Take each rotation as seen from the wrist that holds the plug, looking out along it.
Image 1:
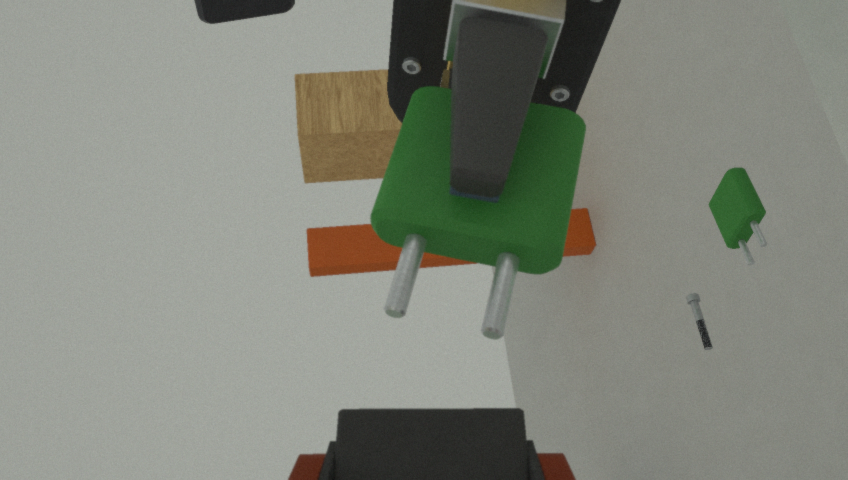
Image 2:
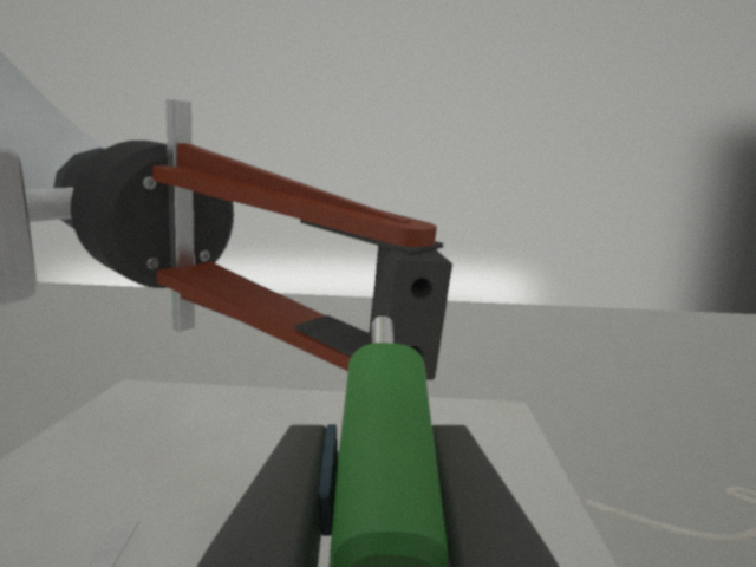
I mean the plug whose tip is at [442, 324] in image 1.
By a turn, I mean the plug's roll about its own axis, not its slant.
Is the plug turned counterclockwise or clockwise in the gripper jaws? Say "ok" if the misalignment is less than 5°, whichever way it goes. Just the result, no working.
clockwise

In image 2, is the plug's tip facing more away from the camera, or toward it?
away
